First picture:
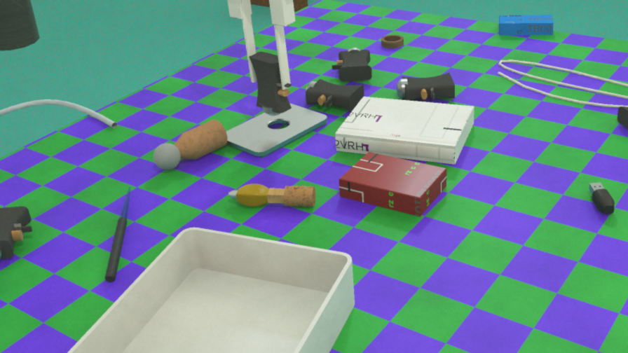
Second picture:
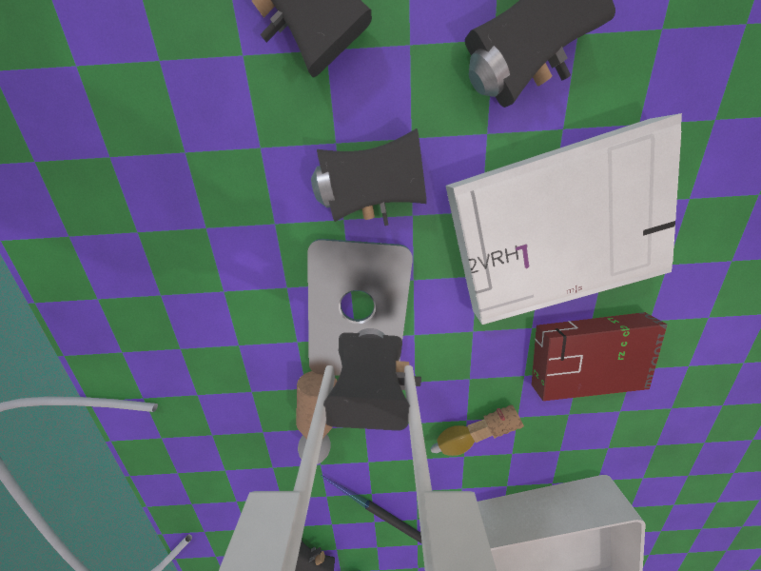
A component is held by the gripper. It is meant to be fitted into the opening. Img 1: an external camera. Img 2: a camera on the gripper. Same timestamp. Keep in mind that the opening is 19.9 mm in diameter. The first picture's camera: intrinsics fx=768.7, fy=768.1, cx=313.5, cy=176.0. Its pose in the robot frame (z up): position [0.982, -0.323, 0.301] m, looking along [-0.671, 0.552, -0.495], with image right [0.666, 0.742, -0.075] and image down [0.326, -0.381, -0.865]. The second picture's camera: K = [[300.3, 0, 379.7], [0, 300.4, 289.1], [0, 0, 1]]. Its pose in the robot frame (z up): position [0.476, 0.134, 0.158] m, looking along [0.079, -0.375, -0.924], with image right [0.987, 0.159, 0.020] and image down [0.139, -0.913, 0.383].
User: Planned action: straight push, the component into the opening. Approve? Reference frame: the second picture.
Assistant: Not yet. Shift the component 8.7 mm left and 10.9 mm towards the camera. Then push it straight in.

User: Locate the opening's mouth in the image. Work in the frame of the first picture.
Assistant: [278, 123]

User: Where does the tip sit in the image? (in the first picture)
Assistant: [274, 113]

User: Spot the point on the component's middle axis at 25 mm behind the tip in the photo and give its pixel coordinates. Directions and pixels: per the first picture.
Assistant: [271, 86]

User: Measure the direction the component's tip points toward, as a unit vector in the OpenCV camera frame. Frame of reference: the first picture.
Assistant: [0.10, 0.87, 0.49]

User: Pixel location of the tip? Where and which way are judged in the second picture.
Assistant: [370, 340]

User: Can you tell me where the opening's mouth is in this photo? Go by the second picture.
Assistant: [357, 307]

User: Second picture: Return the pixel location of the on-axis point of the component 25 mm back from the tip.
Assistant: [369, 369]

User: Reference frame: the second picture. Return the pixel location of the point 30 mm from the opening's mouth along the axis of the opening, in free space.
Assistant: [354, 333]

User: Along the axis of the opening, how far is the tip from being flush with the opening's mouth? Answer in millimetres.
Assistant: 17.4 mm

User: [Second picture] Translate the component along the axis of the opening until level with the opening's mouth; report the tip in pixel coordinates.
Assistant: [370, 324]

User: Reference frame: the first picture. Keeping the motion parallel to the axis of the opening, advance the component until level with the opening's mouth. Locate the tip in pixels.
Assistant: [276, 130]
